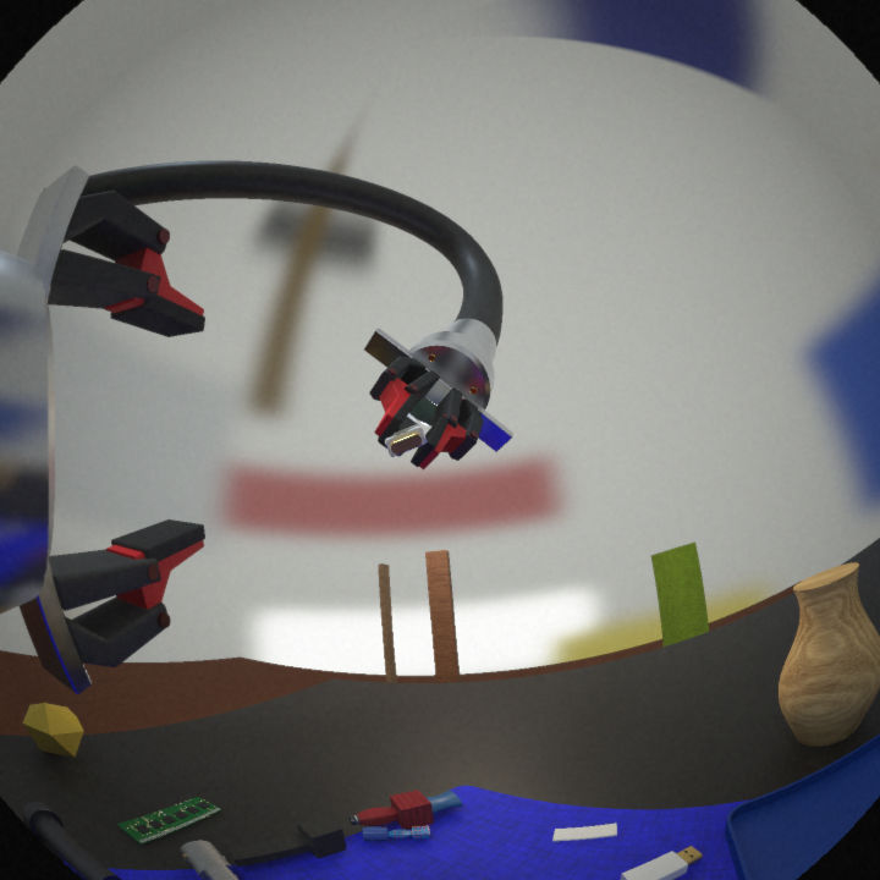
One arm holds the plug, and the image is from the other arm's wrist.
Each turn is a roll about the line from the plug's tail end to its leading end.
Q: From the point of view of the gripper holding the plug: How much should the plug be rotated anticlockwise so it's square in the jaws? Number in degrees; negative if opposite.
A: -31

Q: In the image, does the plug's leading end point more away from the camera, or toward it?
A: Toward
